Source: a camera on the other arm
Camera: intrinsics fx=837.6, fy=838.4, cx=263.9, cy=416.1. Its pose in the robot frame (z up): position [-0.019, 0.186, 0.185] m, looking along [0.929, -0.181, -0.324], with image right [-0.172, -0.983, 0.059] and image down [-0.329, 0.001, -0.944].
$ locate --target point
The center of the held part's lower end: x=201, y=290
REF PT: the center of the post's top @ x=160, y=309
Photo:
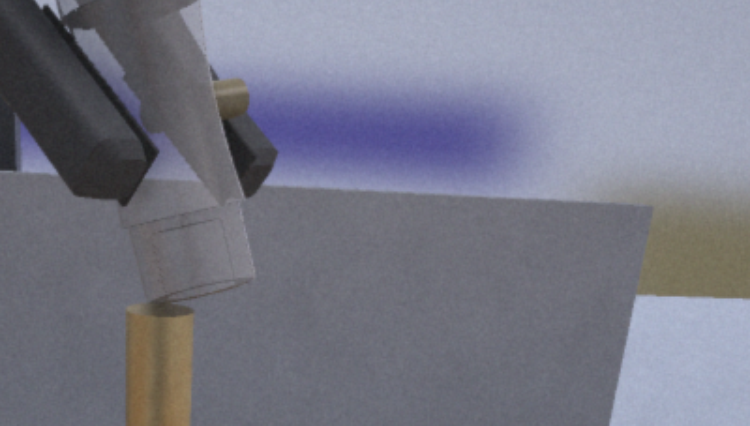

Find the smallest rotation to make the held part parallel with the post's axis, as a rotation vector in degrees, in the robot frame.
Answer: [15, -6, 0]

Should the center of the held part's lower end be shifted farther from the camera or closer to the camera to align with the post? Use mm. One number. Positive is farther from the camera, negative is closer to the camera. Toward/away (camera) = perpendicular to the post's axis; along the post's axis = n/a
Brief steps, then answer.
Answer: Bottom at x=201, y=290, post at x=160, y=309
Gap along the axis ≈ 2.3 mm
Pushed straight on, it lands at x=201, y=306
Its miss has a component of 4.9 px farther from the camera
Scale that way ≈ 1.43 px/mm
Offset = 4.9 / 1.43 = 3.4 mm
=> -3.4

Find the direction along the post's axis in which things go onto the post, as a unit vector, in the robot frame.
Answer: [0.00, 0.00, -1.00]

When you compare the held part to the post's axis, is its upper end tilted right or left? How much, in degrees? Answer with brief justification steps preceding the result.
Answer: Bottom at x=201, y=290
30 mm back along its center line: x=149, y=73
If it were straight, that would be at x=209, y=67
The difference has a component of 60.2 px left
At about 7.48 px/mm, that's 60.2 / 7.48 = 8.0 mm
Its upper end leans asin(8.0 / 30) = 15° that way, so its bottom points right
=> left, 15°

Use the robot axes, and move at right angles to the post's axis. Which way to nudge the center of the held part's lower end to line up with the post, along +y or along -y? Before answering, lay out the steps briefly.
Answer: Move right ≈ -5.8 mm, along [-0.08, -1.00, 0.00]
Move farther from the camera ≈ -3.4 mm, along [1.00, -0.08, 0.00]
y: -5.8 × -1.0 + -3.4 × -0.08 = 6.1 mm
=> +y

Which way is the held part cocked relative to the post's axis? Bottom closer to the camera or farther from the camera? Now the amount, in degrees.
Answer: closer, 5°

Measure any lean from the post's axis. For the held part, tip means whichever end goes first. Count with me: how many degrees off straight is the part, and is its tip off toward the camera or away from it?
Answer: 5 degrees, toward the camera.

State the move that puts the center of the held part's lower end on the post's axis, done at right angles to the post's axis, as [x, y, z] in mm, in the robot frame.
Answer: [-2.9, 6.1, 0.0]
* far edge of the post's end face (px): x=161, y=302
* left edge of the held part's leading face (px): x=146, y=303
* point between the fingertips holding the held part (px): x=192, y=181
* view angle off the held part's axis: 84°
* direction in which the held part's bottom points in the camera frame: [0.22, 0.94, 0.26]
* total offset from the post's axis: 6.7 mm
